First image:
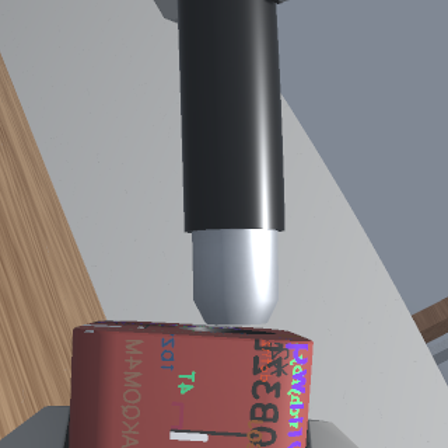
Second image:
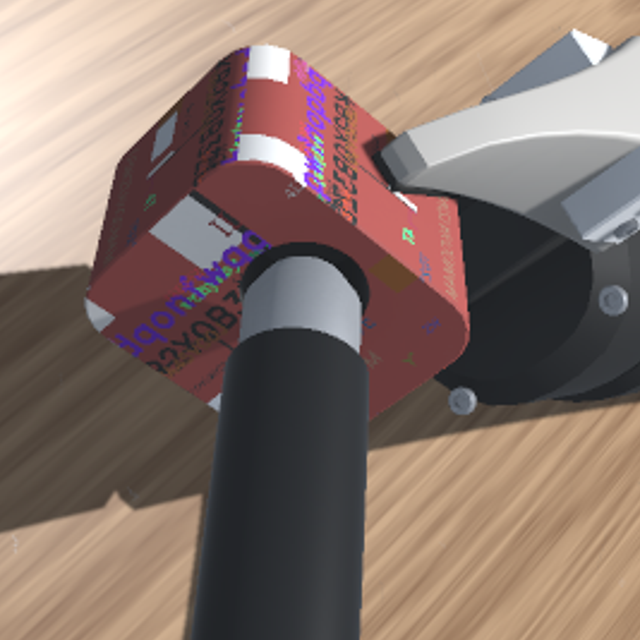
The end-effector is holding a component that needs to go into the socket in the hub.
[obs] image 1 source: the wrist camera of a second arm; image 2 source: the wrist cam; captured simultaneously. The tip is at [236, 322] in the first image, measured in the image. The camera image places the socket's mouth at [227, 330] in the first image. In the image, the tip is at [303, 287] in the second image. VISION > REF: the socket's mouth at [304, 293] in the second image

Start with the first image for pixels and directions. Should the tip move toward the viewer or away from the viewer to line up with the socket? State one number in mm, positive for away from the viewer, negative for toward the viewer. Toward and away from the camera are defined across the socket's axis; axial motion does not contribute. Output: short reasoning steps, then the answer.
The first image: tip at [236, 322], socket at [227, 330]
The second image: tip at [303, 287], socket at [304, 293]
Let g be the gap along the axis, d the offset away from the first image's camera, and s the offset to the right in the first image
s ≈ 1.4 mm
In the first image it looks 1.4 mm out along the axis: 1.0 g + 0.04 d = 1.4
In the second image it looks -0.1 mm across the axis (right is positive): -0.72 d + 0.7 s = -0.1
Solving: g = 1.3 mm, d = 1.5 mm
So: -1.5
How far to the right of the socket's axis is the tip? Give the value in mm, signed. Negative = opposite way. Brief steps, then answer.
Tip at [236, 322], socket at [227, 330]
Gap along the axis ≈ 1.3 mm
Pushed straight in, it lands at [236, 330]
Its miss has a component of 8.2 px to the right
Scale that way ≈ 5.94 px/mm
Offset = 8.2 / 5.94 = 1.4 mm
So: 1.4
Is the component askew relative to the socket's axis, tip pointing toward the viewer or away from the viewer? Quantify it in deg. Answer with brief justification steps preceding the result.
Tip at [236, 322]
50 mm back along its center line: [228, 33]
If it were straight, that would be at [248, 37]
The difference has a component of 3.5 px toward the viewer
At about 1.88 px/mm, that's 3.5 / 1.88 = 1.9 mm
Its tail end leans asin(1.9 / 50) = 2° that way, so its tip points away from the viewer
So: 2° away
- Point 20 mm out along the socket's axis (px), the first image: [233, 211]
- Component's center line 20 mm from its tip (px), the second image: [294, 407]
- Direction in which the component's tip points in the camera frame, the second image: [0.09, -0.85, 0.52]
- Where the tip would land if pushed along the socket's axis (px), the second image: [304, 280]
